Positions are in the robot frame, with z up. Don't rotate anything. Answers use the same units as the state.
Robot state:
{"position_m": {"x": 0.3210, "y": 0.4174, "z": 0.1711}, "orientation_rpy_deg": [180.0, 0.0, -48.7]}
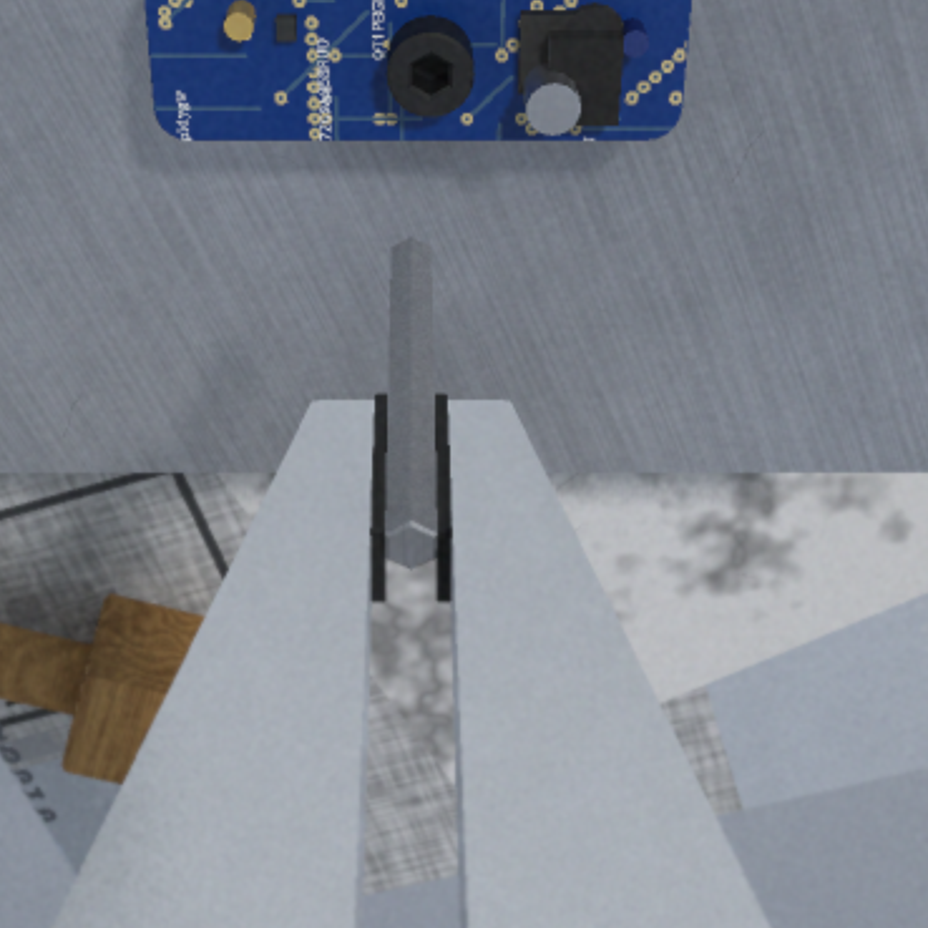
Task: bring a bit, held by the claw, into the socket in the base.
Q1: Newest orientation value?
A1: [180.0, 0.0, -48.7]
